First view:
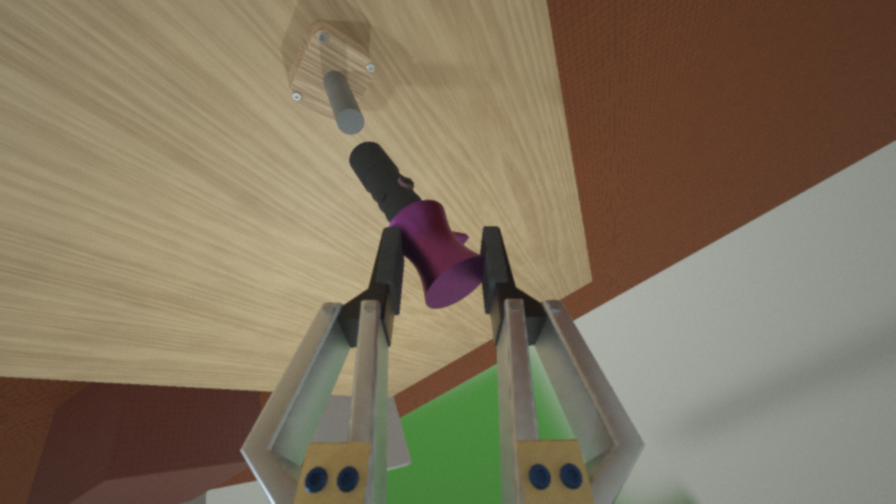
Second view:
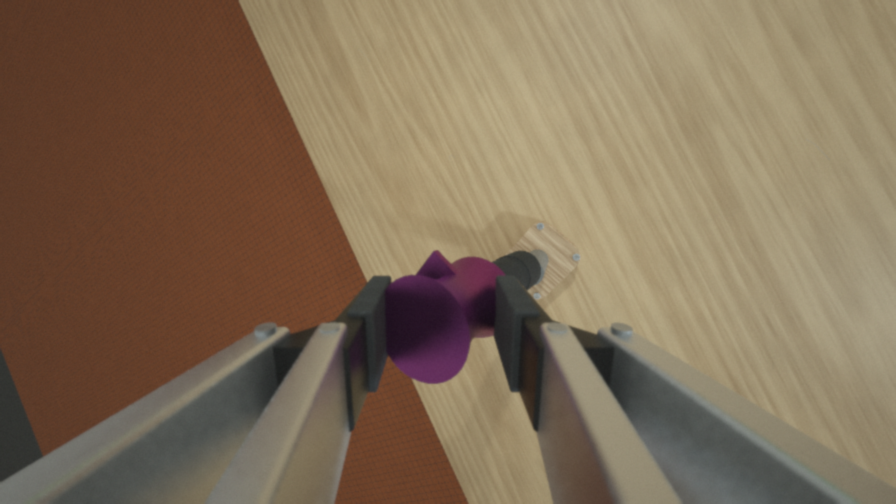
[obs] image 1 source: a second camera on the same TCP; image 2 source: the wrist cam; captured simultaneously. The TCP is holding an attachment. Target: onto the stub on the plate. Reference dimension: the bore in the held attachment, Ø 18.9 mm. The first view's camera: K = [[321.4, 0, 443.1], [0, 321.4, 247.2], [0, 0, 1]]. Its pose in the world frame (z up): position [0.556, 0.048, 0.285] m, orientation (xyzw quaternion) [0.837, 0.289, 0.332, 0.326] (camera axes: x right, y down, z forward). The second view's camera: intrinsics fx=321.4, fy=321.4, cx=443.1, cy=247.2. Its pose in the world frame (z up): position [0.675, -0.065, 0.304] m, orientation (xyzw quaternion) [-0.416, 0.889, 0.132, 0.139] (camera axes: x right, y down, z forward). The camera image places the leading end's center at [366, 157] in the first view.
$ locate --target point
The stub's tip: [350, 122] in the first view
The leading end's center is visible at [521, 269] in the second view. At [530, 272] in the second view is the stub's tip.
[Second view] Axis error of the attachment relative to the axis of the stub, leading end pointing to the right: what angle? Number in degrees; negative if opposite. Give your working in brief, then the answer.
Leading end at [521, 269]
50 mm back along its center line: [490, 288]
If it were straight, that would be at [507, 289]
The difference has a component of 17.6 px to the left
At about 2.18 px/mm, that's 17.6 / 2.18 = 8.1 mm
Its rear end leans asin(8.1 / 50) = 9° that way, so its leading end points to the right
=> 9
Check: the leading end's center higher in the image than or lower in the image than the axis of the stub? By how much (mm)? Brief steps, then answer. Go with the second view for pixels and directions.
Leading end at [521, 269], stub at [530, 272]
Gap along the axis ≈ 30.3 mm
Pushed straight on, it lands at [527, 261]
Its miss has a component of 11.2 px toward the top of the picture
Scale that way ≈ 1.44 px/mm
Offset = 11.2 / 1.44 = 7.8 mm
=> 7.8 mm higher
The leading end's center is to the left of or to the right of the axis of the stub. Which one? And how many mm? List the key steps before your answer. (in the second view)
Leading end at [521, 269], stub at [530, 272]
Gap along the axis ≈ 30.3 mm
Pushed straight on, it lands at [527, 261]
Its miss has a component of 3.1 px to the left
Scale that way ≈ 1.5 px/mm
Offset = 3.1 / 1.5 = 2.1 mm
=> 2.1 mm left
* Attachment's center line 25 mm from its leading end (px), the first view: [383, 180]
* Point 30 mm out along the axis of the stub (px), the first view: [360, 147]
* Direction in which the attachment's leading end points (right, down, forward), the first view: [-0.51, -0.68, 0.53]
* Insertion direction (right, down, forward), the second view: [0.36, -0.12, 0.93]
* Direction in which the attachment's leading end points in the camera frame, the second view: [0.50, -0.11, 0.86]
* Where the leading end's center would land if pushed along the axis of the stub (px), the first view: [356, 132]
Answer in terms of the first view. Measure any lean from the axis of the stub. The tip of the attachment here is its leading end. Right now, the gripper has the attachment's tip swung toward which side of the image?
Left
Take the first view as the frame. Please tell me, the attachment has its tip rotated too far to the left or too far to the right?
Too far to the left.
